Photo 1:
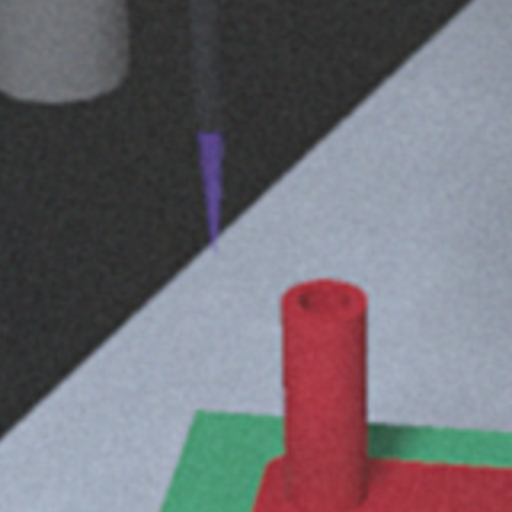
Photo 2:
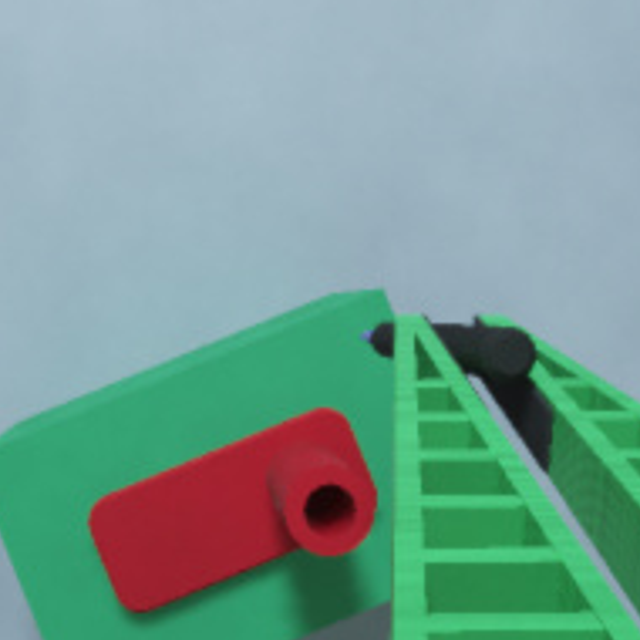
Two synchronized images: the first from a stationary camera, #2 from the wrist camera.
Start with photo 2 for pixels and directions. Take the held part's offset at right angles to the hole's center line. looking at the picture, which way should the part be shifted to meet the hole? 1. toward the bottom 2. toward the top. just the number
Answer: 1
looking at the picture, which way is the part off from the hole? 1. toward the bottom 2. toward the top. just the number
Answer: 2
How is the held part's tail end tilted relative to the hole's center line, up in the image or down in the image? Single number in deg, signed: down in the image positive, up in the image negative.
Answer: 0
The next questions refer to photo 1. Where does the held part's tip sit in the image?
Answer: (215, 252)
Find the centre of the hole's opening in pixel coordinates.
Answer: (324, 300)
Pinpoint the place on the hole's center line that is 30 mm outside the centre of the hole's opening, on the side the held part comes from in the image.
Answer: (322, 185)
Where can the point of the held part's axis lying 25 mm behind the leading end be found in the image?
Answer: (211, 146)
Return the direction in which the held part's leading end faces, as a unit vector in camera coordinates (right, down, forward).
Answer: [-0.05, 0.85, 0.53]
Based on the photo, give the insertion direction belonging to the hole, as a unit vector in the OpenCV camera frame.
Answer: [-0.05, 0.85, 0.53]
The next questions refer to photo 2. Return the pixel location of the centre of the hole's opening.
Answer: (330, 510)
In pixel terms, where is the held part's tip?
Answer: (362, 335)
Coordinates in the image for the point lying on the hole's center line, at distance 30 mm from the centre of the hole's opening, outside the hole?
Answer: (349, 534)
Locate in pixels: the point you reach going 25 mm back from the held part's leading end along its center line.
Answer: (384, 338)
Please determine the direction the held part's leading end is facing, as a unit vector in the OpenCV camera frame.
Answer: [-0.03, 0.03, 1.00]
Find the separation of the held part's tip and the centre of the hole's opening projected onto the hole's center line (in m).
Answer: 0.0314
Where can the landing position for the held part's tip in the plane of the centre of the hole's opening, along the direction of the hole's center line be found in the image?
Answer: (340, 333)
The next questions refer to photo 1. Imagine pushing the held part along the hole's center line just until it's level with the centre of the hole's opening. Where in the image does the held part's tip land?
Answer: (220, 378)
